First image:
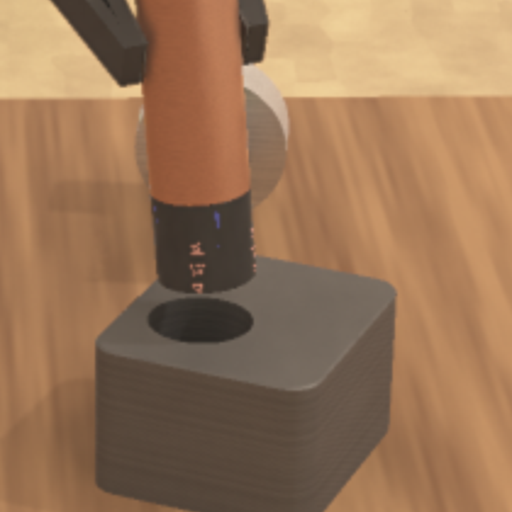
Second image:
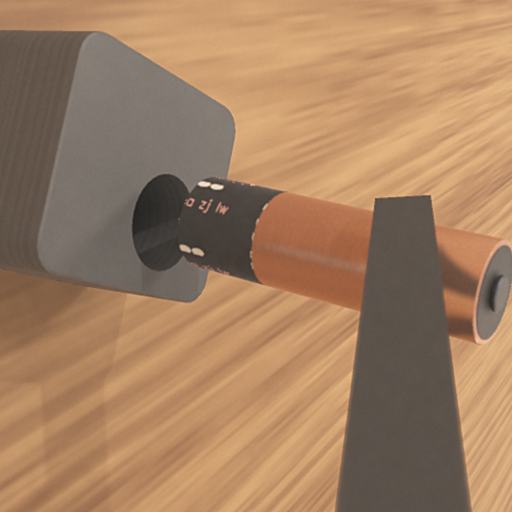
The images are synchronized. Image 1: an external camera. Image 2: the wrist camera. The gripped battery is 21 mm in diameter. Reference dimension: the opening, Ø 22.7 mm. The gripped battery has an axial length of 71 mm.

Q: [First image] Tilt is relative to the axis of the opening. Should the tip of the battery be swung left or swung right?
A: It should be swung left.
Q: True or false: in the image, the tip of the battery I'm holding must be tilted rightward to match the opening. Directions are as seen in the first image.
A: False
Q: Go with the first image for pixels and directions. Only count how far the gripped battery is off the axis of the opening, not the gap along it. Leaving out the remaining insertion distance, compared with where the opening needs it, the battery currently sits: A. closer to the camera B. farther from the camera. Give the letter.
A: A
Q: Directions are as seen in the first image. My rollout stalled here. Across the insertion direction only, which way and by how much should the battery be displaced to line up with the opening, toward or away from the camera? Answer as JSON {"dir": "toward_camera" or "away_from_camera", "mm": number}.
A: {"dir": "away_from_camera", "mm": 1.4}
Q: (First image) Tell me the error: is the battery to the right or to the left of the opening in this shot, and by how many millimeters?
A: To the right, 1.1 millimeters
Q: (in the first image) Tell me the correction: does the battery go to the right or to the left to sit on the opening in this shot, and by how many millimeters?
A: To the left, 1.1 millimeters
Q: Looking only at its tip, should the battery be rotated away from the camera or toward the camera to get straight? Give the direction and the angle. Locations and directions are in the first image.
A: Away from the camera, 3.5°
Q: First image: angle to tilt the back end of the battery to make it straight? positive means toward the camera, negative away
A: +3.5°
